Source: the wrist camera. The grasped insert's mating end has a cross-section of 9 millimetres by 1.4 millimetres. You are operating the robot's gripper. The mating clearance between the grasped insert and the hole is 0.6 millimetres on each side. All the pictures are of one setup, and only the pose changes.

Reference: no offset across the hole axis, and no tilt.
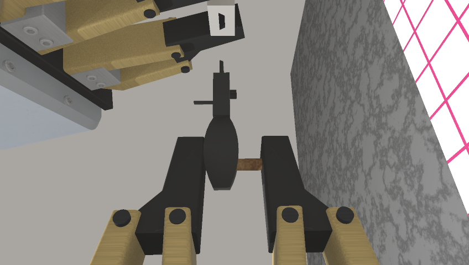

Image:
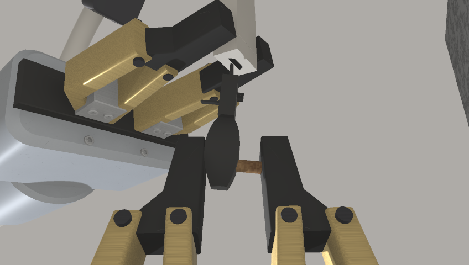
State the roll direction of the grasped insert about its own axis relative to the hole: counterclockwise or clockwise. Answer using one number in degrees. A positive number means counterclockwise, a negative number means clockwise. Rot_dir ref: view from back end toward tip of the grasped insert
-27
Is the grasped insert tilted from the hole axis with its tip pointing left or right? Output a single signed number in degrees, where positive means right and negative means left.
6
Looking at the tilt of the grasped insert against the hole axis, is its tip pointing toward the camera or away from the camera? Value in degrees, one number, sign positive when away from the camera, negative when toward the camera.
4
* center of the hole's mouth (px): (236, 63)
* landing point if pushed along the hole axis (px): (232, 58)
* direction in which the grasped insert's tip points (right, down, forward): [0.09, -0.92, 0.38]

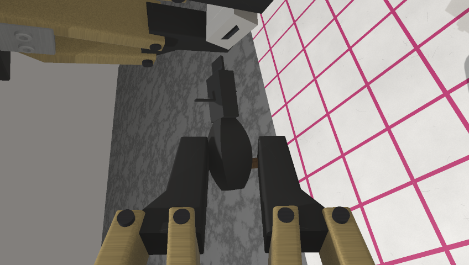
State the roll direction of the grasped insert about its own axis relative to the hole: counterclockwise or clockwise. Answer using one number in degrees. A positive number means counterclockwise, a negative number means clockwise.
8
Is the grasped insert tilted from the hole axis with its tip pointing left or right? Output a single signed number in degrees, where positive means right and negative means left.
-6
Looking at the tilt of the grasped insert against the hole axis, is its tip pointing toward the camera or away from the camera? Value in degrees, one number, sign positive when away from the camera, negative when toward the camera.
-10
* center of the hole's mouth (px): (231, 33)
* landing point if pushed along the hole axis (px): (217, 35)
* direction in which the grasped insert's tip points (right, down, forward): [-0.12, -0.98, 0.13]

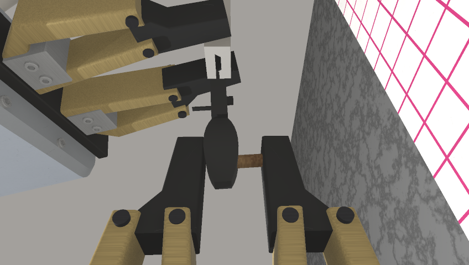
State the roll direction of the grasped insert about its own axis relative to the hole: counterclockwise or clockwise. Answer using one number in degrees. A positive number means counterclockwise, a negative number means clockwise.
0
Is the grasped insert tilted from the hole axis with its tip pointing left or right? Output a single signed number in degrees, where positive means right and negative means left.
-3
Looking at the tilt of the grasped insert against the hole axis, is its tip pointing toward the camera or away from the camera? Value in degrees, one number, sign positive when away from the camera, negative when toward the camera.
1
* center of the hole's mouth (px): (218, 63)
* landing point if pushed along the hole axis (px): (218, 64)
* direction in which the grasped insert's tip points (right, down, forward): [-0.07, -0.85, 0.53]
